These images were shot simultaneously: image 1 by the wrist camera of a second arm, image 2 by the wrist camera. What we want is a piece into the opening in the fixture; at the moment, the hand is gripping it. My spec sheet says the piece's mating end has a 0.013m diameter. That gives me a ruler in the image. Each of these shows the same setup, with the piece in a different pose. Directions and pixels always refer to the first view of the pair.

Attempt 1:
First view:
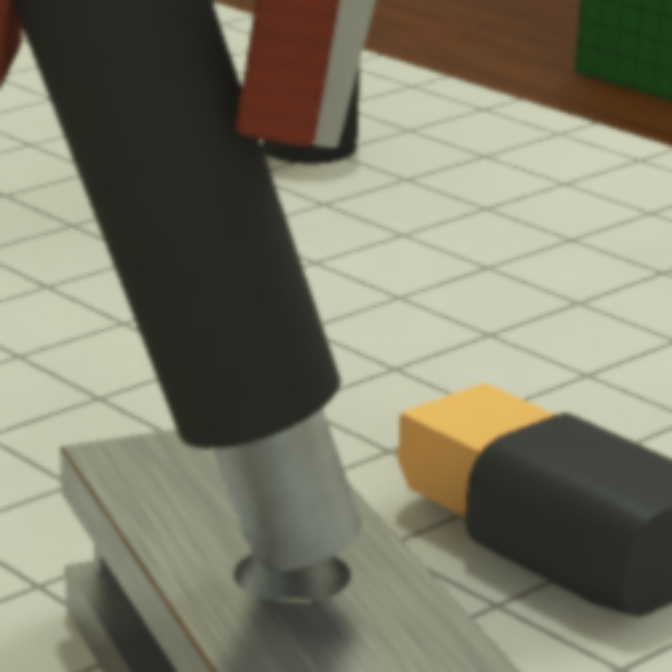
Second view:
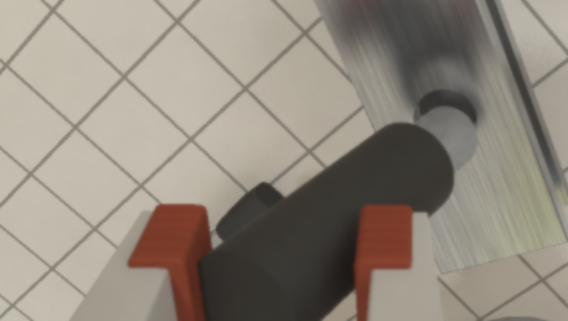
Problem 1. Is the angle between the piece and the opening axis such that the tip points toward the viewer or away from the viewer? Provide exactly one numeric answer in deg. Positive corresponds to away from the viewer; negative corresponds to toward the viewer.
-1

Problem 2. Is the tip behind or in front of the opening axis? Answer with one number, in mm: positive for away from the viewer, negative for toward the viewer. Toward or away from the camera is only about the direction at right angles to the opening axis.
-1

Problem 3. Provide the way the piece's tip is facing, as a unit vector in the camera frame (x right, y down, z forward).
[0.33, 0.81, 0.49]

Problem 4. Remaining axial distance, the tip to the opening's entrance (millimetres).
5 mm

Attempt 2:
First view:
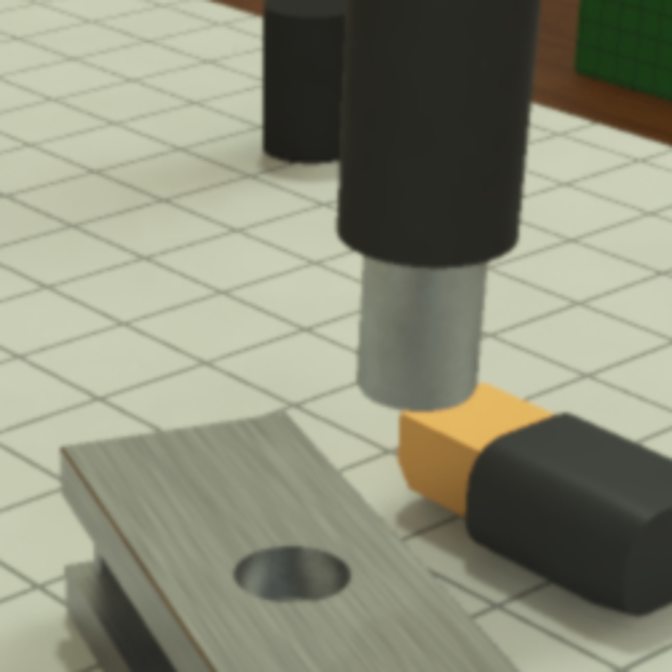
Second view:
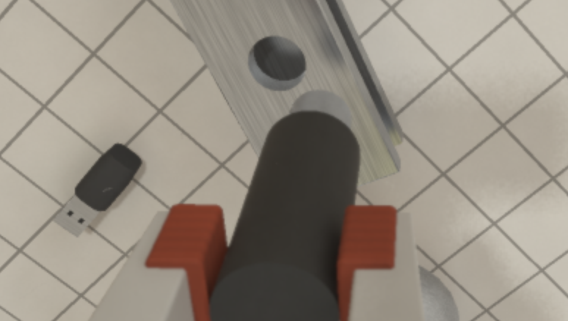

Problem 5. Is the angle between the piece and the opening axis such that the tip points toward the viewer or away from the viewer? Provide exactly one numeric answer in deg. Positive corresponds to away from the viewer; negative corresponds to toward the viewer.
2

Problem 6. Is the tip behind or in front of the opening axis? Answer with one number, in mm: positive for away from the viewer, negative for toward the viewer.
-3

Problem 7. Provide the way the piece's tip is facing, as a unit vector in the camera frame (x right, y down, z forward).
[-0.01, 0.82, 0.57]

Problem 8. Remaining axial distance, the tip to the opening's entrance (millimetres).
25 mm

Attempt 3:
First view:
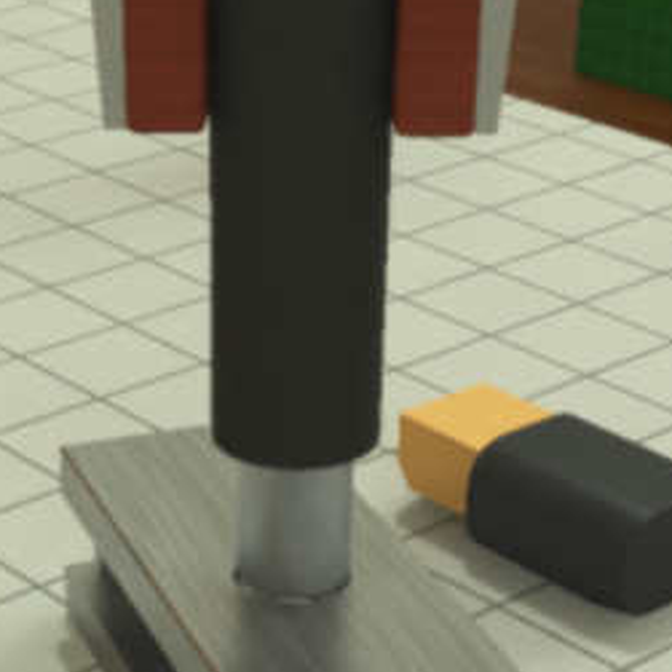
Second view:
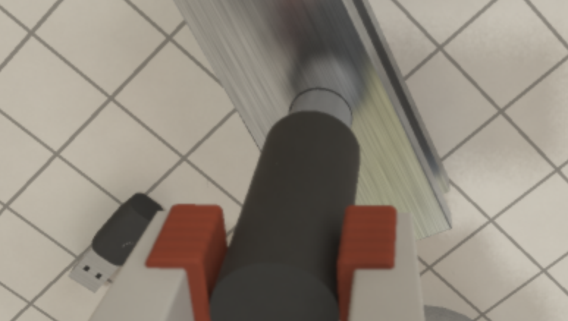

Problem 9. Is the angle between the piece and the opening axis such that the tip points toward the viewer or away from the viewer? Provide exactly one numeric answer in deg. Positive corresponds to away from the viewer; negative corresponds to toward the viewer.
0

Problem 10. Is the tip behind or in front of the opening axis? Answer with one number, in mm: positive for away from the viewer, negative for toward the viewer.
0

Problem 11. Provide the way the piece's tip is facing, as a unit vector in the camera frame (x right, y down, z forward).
[0.01, 0.84, 0.54]

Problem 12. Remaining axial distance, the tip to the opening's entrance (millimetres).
0 mm
